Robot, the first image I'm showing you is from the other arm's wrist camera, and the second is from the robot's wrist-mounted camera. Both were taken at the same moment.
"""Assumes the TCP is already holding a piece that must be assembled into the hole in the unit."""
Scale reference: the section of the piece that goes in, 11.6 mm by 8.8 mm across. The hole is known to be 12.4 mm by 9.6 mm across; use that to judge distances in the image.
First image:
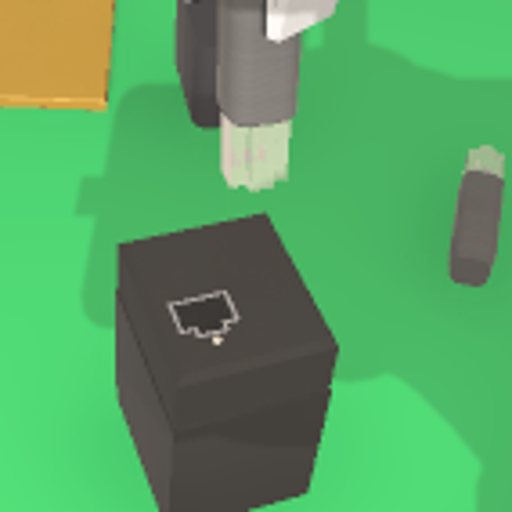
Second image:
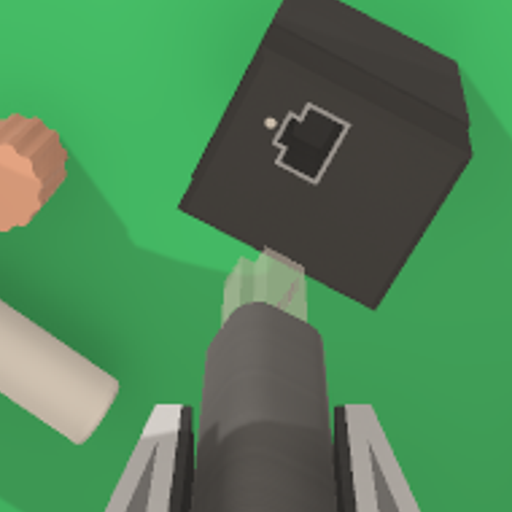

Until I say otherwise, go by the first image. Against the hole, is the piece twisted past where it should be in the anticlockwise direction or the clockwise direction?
clockwise

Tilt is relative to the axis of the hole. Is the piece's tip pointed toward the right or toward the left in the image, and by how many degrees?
Toward the right, 3°

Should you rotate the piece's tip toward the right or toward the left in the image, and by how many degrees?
Toward the left, 3°

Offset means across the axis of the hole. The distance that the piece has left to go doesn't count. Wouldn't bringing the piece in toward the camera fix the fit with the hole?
Yes

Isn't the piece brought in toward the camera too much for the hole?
No

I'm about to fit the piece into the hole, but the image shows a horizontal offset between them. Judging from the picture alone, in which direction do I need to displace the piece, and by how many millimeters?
Left, 7.6 mm.

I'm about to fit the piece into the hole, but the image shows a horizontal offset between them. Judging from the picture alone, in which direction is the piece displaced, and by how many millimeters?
Right, 7.6 mm.

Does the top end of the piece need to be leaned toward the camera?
Yes

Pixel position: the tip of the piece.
(253, 174)

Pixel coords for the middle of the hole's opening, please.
(203, 312)

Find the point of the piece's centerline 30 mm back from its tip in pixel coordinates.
(259, 33)

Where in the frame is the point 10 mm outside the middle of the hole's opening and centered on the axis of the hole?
(206, 281)

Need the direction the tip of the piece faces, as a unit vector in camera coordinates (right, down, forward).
[-0.01, 0.75, 0.67]

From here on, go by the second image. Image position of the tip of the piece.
(265, 284)

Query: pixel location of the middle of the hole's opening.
(312, 144)

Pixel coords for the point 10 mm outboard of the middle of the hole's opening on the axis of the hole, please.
(307, 164)

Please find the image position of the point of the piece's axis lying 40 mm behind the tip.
(263, 495)

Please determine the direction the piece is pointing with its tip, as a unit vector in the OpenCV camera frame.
[0.00, -0.34, 0.94]

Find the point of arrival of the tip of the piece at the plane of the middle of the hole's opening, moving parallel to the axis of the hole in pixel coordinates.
(292, 180)

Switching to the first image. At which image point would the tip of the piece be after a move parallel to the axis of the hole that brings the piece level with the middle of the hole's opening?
(238, 303)

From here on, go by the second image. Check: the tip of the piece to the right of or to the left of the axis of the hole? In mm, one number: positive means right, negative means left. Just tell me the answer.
-1.8

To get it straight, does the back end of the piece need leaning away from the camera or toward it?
Toward the camera

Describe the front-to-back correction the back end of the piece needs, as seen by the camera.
Leaning toward the camera

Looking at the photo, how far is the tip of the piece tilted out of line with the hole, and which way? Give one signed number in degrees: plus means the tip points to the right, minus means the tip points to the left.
-8°

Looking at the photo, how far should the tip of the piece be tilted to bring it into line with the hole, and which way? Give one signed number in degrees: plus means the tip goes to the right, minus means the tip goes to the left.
8°
